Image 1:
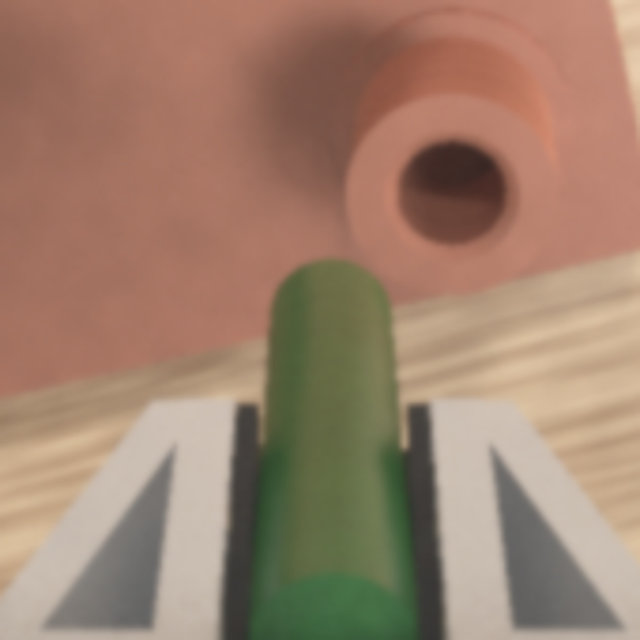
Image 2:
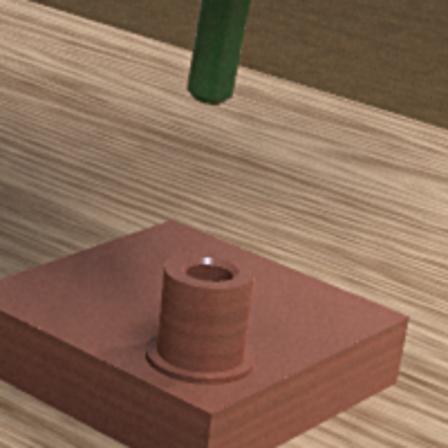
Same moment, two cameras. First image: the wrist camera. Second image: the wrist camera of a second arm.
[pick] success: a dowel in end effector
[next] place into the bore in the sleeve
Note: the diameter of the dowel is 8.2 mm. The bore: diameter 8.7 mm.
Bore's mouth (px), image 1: (451, 197)
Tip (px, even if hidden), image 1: (330, 310)
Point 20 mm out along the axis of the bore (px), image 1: (448, 292)
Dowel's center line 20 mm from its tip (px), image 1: (331, 421)
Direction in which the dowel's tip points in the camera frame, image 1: [0.00, -0.40, 0.92]
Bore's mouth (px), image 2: (209, 269)
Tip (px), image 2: (208, 99)
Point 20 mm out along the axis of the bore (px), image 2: (221, 160)
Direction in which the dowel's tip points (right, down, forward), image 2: [-0.16, 0.80, 0.58]
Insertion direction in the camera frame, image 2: [-0.08, 0.82, 0.57]
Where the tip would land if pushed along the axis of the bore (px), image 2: (193, 251)
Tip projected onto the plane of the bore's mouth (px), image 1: (351, 175)
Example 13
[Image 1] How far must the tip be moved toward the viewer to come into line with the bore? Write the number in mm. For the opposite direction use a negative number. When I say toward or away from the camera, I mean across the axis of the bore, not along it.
-1.1
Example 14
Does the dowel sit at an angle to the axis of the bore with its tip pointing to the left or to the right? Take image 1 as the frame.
Left
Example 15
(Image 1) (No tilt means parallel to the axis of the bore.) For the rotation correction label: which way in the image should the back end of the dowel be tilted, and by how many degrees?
Left, 3.2°
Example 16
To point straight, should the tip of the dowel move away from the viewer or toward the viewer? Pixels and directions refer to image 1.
toward
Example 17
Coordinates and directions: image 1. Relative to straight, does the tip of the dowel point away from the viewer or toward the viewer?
away
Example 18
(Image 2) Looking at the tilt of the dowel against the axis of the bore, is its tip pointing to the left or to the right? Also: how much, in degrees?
4.5 deg left
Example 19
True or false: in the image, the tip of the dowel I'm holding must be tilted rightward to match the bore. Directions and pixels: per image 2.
True
